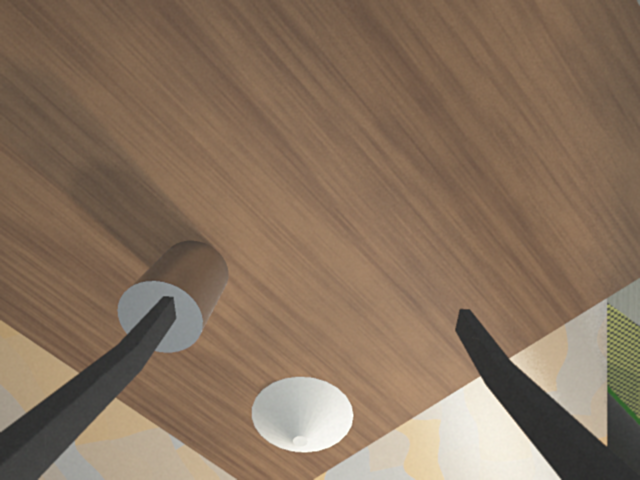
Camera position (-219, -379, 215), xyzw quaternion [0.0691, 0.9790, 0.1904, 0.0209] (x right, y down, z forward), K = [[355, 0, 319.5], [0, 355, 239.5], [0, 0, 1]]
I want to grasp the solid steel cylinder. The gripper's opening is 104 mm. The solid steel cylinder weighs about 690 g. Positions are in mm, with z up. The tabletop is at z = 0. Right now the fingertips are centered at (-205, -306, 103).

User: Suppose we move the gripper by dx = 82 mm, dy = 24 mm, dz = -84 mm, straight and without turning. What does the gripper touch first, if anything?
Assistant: The solid steel cylinder
